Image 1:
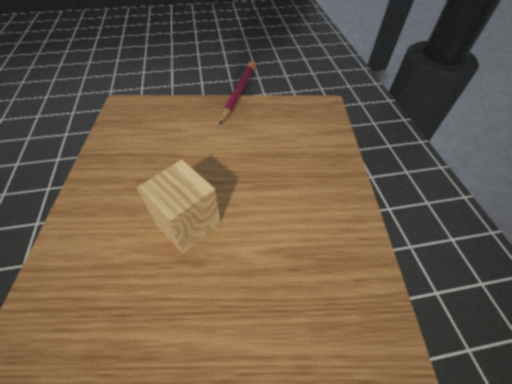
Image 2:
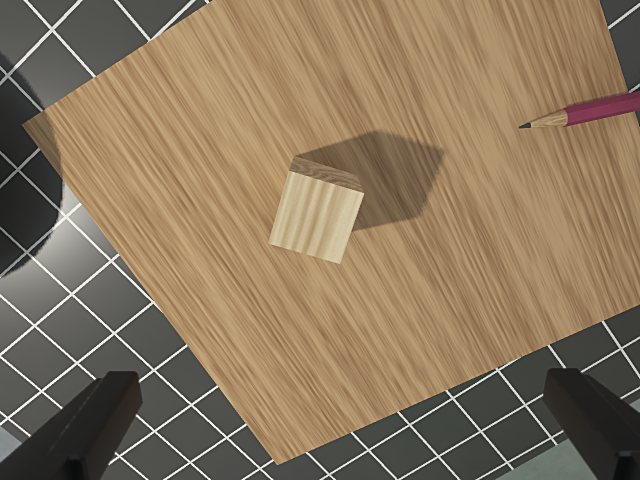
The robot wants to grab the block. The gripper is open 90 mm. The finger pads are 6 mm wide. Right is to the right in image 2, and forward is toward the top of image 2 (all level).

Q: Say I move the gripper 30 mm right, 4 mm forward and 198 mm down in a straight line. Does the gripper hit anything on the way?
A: Yes
